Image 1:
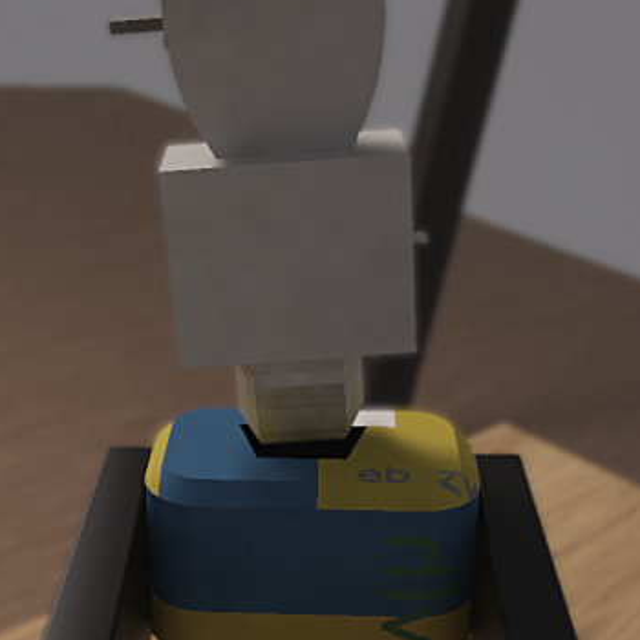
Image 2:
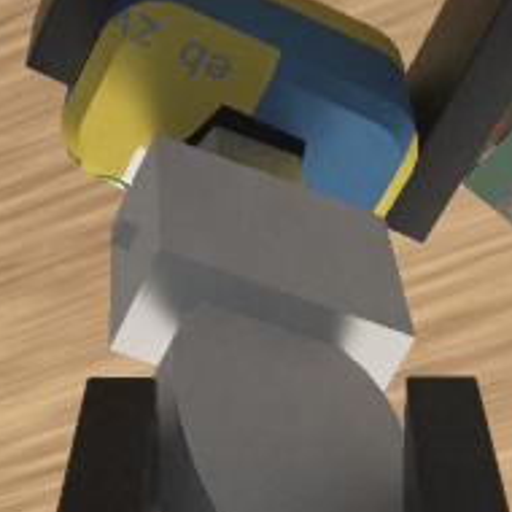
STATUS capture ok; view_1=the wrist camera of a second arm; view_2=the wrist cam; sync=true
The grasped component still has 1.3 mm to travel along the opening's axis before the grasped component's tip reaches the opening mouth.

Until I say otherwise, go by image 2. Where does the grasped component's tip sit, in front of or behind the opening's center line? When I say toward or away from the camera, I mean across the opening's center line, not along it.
behind
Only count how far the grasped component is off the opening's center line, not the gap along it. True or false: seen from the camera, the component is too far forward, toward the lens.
False
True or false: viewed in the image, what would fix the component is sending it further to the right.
True
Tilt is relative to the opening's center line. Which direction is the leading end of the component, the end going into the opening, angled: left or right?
left
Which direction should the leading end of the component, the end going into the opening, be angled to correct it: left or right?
right
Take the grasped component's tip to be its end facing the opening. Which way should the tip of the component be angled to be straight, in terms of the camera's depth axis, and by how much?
Away from the camera, 2°
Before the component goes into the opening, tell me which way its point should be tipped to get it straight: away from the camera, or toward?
Away
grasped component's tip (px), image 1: (302, 426)
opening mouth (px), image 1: (302, 441)
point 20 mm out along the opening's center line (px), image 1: (304, 290)
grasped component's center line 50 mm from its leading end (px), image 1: (274, 19)
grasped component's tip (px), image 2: (241, 170)
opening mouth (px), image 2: (247, 154)
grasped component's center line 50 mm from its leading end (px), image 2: (274, 433)
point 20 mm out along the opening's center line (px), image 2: (247, 239)
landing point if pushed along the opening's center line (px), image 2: (241, 165)
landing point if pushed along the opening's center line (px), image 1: (302, 435)
